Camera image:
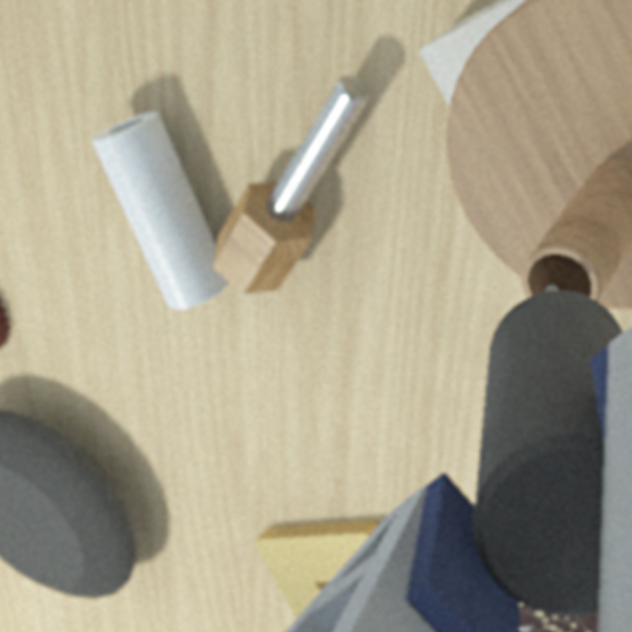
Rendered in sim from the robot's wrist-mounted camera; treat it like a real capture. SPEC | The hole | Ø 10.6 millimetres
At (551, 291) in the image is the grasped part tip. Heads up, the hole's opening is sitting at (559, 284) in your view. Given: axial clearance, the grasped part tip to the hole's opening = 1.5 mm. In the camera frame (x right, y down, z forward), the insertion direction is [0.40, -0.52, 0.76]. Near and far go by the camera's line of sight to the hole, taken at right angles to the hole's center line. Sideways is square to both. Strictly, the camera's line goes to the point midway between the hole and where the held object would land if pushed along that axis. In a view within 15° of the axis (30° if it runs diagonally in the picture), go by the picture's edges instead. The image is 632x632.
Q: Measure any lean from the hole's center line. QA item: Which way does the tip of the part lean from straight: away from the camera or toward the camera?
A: The tip leans 21.2° away from the camera.

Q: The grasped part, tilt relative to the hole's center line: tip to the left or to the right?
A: Left
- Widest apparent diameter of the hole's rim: 67 px
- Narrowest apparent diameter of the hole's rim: 58 px
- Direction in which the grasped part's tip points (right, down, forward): [0.10, -0.33, 0.94]
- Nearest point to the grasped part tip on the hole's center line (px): (556, 288)
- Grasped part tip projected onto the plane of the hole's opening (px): (554, 287)
